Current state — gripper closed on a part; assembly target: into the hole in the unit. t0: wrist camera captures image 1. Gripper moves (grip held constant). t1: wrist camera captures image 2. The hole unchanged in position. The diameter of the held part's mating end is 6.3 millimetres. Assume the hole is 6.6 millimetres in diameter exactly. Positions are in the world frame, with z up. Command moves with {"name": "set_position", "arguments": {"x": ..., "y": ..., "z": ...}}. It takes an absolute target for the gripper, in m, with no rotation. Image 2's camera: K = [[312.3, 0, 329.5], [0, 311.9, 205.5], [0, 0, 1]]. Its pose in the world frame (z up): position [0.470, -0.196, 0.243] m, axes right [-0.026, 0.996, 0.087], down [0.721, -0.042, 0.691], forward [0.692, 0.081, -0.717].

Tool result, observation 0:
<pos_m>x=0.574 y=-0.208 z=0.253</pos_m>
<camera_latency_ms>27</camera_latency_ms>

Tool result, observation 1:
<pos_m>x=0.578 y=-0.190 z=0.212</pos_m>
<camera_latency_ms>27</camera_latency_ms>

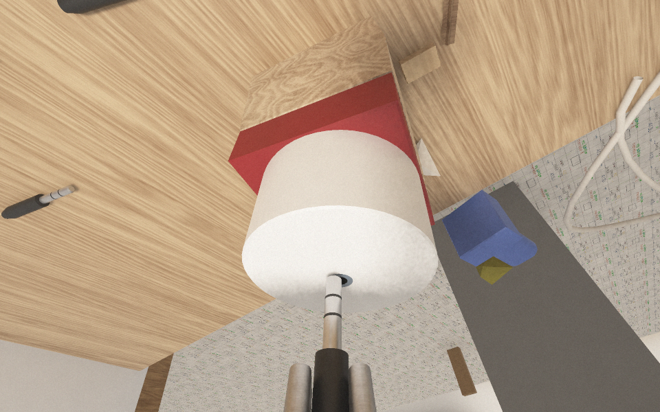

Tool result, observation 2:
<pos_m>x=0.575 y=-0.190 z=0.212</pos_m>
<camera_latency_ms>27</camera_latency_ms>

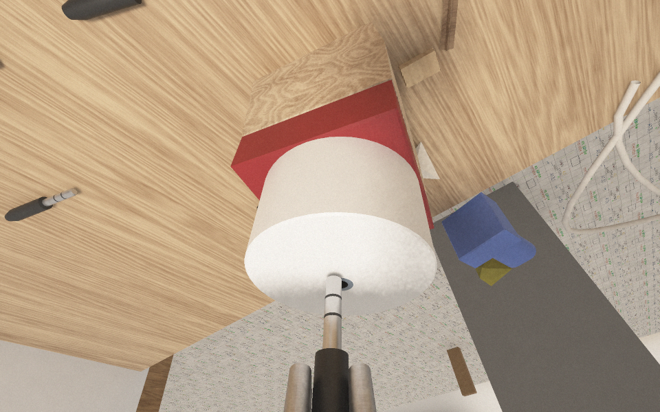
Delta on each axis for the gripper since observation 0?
x=0.001 y=0.018 z=-0.041

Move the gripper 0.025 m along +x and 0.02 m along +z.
{"name": "set_position", "arguments": {"x": 0.600, "y": -0.190, "z": 0.232}}

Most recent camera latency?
27 ms
